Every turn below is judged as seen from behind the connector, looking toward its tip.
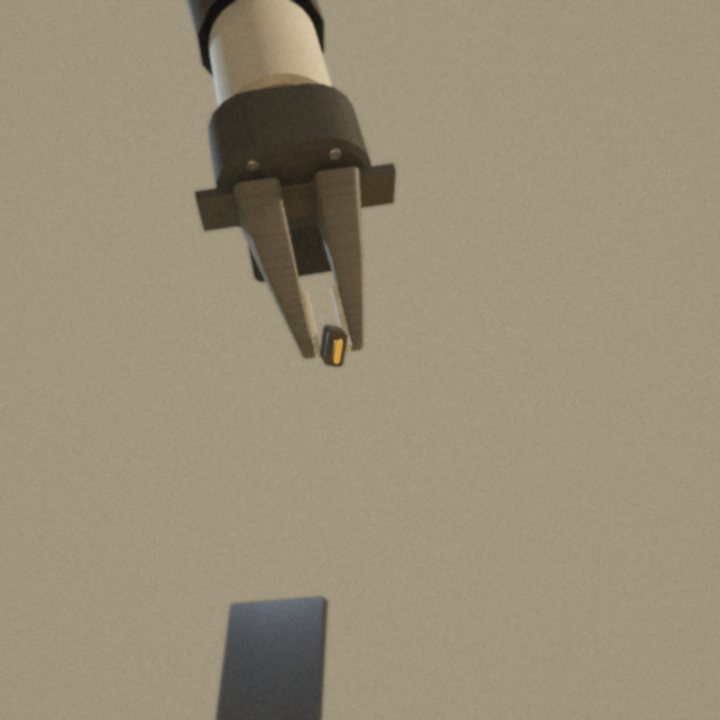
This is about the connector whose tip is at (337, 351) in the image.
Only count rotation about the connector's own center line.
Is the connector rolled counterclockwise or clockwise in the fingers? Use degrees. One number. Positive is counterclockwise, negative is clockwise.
18
